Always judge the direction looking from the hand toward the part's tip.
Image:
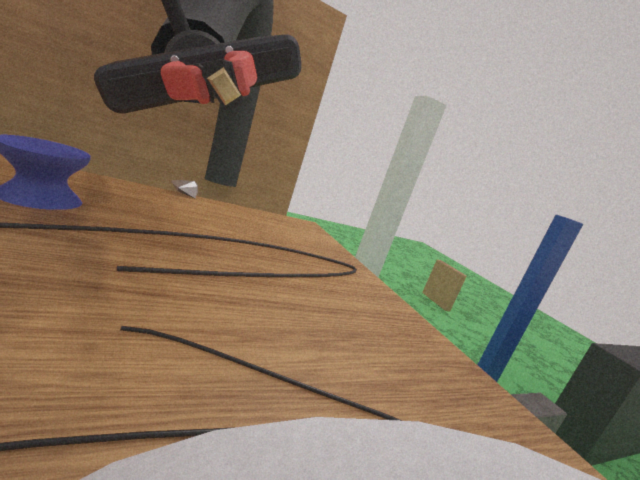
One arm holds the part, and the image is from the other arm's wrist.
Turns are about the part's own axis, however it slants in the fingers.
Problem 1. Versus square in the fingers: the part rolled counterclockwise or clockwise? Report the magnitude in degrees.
clockwise, 20°
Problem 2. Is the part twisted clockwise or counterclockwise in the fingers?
clockwise
